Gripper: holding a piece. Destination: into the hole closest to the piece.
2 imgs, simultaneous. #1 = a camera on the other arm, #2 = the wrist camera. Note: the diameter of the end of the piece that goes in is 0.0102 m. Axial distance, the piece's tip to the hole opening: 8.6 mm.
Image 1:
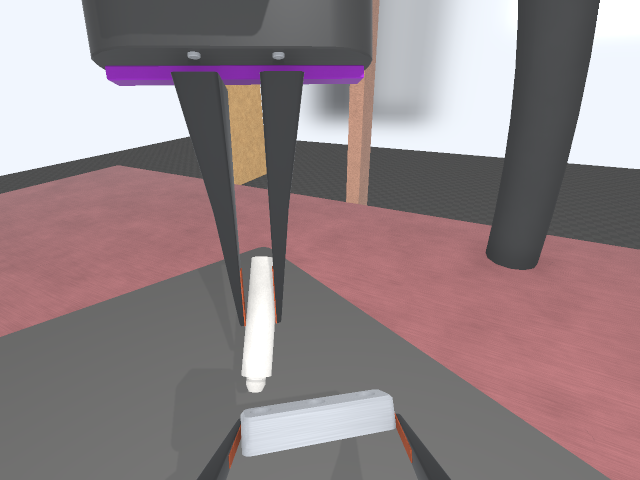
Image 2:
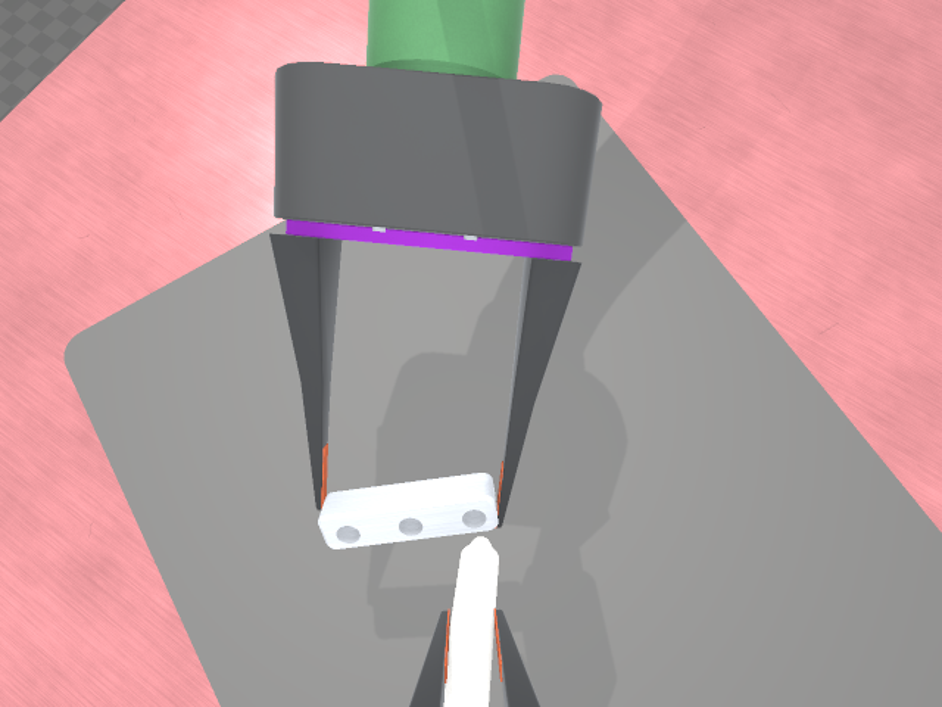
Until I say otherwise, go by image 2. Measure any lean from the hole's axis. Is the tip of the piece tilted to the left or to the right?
The tip is tilted to the right.

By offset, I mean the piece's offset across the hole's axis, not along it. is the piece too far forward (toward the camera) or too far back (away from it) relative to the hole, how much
too far back, 5 mm

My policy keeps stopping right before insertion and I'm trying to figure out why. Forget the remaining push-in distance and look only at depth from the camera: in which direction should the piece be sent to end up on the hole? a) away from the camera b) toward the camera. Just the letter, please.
b

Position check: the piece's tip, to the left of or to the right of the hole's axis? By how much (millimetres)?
3 mm right

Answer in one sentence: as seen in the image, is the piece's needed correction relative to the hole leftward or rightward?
Its needed correction is leftward.

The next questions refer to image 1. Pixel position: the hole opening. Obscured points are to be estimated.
(260, 410)

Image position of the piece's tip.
(255, 391)

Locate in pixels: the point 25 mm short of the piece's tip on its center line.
(259, 341)

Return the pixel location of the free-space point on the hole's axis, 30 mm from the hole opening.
(258, 349)

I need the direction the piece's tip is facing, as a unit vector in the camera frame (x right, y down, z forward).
[-0.04, 0.97, -0.25]

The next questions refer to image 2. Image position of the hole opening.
(474, 519)

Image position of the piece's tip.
(481, 542)

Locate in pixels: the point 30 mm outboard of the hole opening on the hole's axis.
(476, 577)

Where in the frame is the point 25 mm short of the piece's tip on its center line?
(475, 593)

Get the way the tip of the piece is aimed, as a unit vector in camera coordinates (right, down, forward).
[0.12, -0.45, 0.88]

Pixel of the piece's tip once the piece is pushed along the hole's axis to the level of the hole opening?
(480, 526)

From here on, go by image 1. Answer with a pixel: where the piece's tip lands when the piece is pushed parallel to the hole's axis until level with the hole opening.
(255, 408)

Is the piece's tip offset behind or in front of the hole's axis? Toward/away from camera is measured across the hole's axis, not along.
behind

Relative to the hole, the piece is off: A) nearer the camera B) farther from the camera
B
